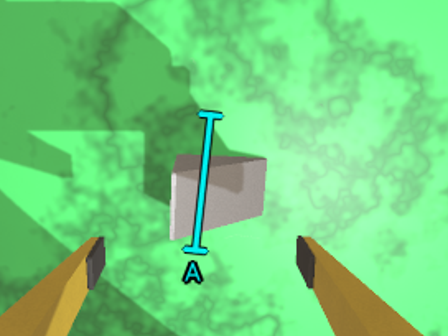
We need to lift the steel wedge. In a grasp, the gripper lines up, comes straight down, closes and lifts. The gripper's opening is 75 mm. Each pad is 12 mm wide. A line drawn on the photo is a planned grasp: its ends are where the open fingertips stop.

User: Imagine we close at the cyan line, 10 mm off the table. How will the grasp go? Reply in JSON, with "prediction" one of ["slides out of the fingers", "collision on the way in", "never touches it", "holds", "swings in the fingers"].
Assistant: {"prediction": "holds"}
